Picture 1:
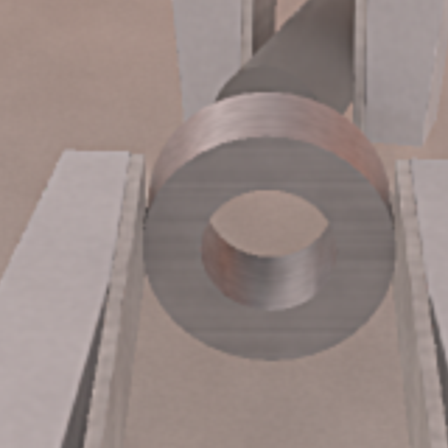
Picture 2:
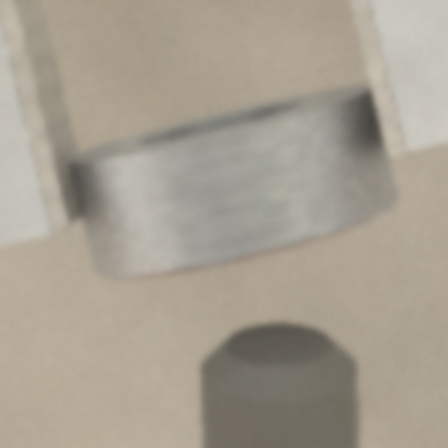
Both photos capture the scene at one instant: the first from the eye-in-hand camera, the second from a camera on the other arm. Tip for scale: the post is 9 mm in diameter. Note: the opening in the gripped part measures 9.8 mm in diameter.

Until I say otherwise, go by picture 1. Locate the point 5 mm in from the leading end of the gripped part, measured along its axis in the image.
[268, 236]

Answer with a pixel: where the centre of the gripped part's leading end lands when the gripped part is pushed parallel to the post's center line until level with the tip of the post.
[283, 179]

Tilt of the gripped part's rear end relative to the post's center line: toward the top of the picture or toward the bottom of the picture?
Down

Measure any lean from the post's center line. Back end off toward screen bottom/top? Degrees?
Toward screen bottom, 12.6°

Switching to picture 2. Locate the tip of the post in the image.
[278, 344]

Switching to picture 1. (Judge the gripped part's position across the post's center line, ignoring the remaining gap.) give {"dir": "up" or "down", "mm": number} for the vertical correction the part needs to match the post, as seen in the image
{"dir": "up", "mm": 4.0}

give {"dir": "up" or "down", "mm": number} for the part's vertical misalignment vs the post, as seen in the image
{"dir": "down", "mm": 4.0}

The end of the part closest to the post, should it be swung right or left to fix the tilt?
It should be swung right.

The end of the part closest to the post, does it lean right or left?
It leans left.

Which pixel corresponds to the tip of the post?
[263, 127]

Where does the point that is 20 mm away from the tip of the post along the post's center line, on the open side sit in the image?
[196, 208]

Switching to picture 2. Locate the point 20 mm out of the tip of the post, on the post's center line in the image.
[270, 3]

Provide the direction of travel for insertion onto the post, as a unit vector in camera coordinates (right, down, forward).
[0.03, 0.97, 0.23]

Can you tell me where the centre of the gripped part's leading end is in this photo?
[247, 237]

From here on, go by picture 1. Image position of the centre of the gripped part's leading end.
[269, 199]

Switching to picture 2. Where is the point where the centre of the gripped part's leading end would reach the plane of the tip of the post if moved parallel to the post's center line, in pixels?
[249, 317]

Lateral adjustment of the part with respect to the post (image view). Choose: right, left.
Right

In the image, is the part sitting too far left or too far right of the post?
Left

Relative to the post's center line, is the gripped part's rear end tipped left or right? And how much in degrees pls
12.3° left

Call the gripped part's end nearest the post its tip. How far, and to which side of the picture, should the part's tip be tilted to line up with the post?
12.3° to the left

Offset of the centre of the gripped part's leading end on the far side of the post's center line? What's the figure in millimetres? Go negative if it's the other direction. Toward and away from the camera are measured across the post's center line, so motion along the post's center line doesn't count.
4.0

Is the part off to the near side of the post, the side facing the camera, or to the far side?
far
